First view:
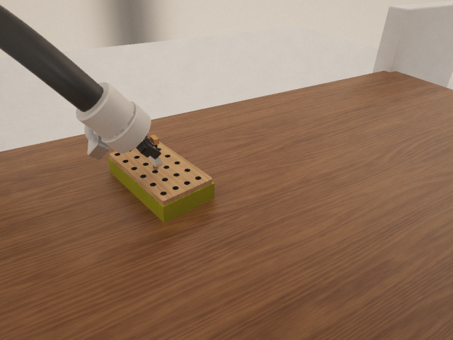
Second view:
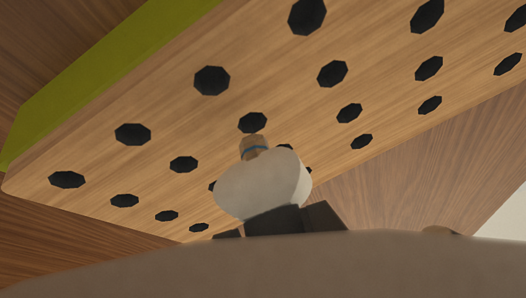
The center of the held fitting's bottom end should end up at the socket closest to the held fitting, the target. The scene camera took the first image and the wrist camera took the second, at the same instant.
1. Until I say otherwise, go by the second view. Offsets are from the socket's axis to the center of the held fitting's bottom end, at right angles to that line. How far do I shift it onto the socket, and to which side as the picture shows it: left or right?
2.2 mm to the right

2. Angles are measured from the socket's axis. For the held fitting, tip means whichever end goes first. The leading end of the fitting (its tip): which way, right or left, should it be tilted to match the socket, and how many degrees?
Left, 3°

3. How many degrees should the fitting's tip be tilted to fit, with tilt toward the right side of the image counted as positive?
-3°

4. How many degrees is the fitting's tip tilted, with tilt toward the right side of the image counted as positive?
3°

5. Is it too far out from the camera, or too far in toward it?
Too far out from the camera, 1.6 mm.

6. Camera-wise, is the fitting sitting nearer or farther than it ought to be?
farther
